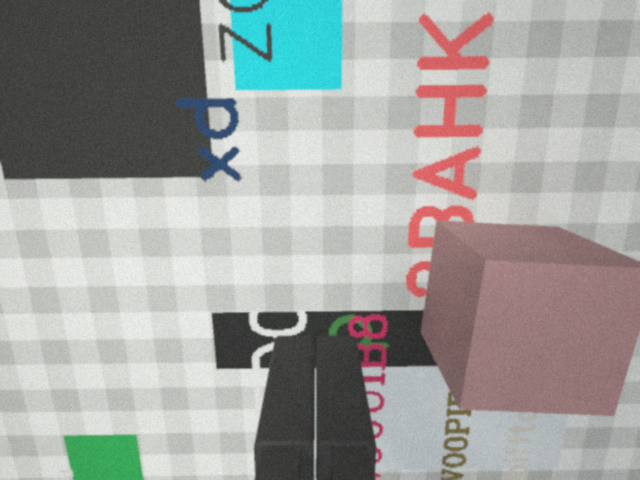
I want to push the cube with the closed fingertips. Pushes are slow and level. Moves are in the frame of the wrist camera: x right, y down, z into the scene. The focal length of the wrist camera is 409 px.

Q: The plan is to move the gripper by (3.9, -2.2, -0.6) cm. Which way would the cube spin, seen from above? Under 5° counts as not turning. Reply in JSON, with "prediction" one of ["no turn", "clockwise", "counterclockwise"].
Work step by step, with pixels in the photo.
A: The push goes from (315, 350) to (479, 265).
In the photo, it goes mostly right.
The center of mass is at (515, 307). Projected to the push's height, it's at (519, 311).
The push's line passes above the center of mass.
Pushing right, above the center of mass, turns it clockwise.
Answer: {"prediction": "clockwise"}
